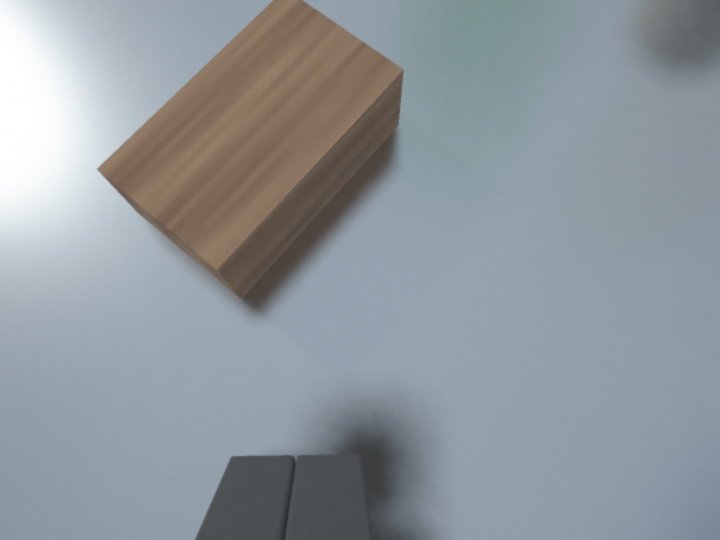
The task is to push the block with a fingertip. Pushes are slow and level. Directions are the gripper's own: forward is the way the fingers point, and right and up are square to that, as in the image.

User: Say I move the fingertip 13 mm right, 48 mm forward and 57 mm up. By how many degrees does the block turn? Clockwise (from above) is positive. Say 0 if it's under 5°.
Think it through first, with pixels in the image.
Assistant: The push goes from (300, 519) to (379, 79).
In the image, it goes mostly up.
The center of mass is at (263, 145).
The push's line passes right of the center of mass.
Pushing up, right of the center of mass, turns it counterclockwise.
Answer: -24
